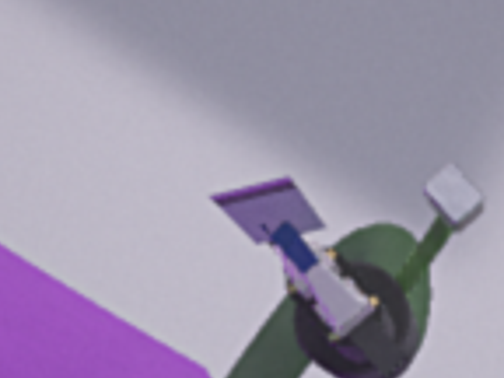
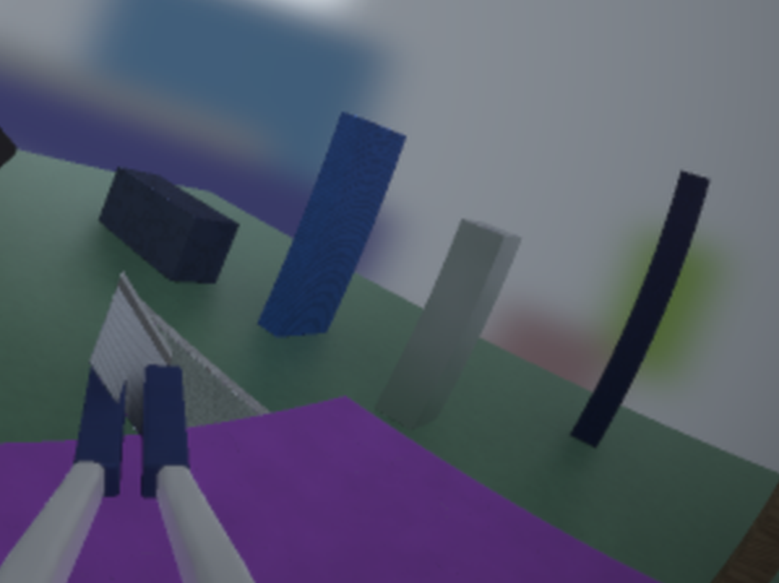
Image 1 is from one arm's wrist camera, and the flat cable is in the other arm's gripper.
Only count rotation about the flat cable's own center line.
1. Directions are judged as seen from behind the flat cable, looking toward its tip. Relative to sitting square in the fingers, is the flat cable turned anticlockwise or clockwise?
Anticlockwise
